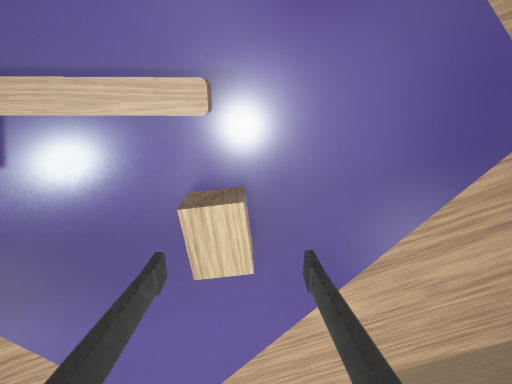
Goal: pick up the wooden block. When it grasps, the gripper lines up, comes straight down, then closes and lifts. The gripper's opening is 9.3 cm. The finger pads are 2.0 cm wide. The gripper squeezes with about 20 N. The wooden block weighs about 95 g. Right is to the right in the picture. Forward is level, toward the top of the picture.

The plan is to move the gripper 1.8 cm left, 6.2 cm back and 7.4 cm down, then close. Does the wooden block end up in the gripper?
No

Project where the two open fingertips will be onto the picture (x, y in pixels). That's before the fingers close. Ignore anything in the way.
(177, 271) and (268, 269)

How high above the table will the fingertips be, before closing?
1.4 cm

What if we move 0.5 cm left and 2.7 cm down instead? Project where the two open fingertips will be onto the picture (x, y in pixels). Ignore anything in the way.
(170, 242) and (290, 241)

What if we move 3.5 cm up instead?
(146, 303) and (315, 300)

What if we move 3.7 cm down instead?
(180, 236) and (294, 235)

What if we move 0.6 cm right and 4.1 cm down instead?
(188, 233) and (300, 232)

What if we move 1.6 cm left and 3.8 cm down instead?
(160, 236) and (275, 235)

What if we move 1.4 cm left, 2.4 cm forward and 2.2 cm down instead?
(152, 217) and (281, 216)

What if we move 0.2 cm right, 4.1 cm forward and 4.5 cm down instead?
(179, 184) and (297, 184)

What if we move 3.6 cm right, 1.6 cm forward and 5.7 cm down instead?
(225, 207) and (332, 206)
